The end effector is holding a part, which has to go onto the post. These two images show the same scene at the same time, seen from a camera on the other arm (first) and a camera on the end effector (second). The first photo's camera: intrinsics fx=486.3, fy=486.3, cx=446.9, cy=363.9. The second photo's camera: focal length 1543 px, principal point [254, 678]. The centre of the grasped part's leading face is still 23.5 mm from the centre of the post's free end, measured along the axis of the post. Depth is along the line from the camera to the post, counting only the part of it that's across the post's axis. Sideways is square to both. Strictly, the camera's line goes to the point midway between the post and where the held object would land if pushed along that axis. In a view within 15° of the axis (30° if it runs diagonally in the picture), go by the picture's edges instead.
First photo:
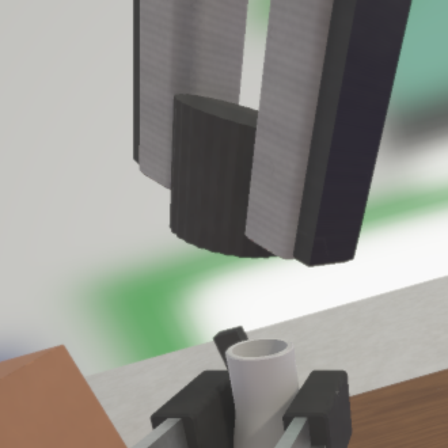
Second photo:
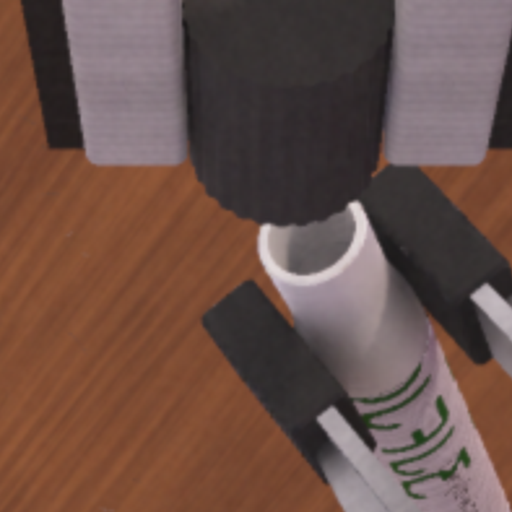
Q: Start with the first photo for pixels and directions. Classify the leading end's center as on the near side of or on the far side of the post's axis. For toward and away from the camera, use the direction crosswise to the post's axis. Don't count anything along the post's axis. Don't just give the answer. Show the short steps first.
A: The first photo: leading end at [232, 235], post at [260, 347]
The second photo: leading end at [284, 147], post at [311, 233]
Let g be the gap along the axis, d the offset away from the first photo's camera, and s the offset to the right in the first photo
s ≈ -1.8 mm
In the first photo it looks 20.3 mm out along the axis: 0.95 g + 0.32 d = 20.3
In the second photo it looks 1.7 mm across the axis (right is positive): -0.54 d + 0.84 s = 1.7
Solving: g = 23.4 mm, d = -5.9 mm
Answer: Near side
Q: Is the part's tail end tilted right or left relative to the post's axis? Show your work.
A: Leading end at [232, 235]
20 mm back along its center line: [244, 115]
If it were straight, that would be at [213, 109]
The difference has a component of 30.3 px right
At about 6.75 px/mm, that's 30.3 / 6.75 = 4.5 mm
Its tail end leans asin(4.5 / 20) = 13° that way, so its leading end points left
Answer: Right
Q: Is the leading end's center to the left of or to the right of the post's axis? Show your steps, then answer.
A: Leading end at [232, 235], post at [260, 347]
Gap along the axis ≈ 23.5 mm
Pushed straight on, it lands at [252, 358]
Its miss has a component of 9.7 px left
Scale that way ≈ 5.3 px/mm
Offset = 9.7 / 5.3 = 1.8 mm
Answer: Left
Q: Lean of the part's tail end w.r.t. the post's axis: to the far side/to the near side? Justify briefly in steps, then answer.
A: If it were straight, the part would be seen about 83° from end-on
It's seen about 70° from end-on
Its tail end leans 83 - 70 = 13° to the near side, so its leading end points to the far side
Answer: Near side
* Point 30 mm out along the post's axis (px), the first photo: [237, 195]
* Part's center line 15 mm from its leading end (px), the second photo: [287, 41]
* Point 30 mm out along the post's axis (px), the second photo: [228, 76]
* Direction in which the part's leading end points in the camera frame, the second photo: [0.00, 0.34, 0.94]
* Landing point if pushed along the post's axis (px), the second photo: [343, 264]
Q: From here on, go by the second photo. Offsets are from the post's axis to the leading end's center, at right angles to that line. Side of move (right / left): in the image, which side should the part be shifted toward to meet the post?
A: Left
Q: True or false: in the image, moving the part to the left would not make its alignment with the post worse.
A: True
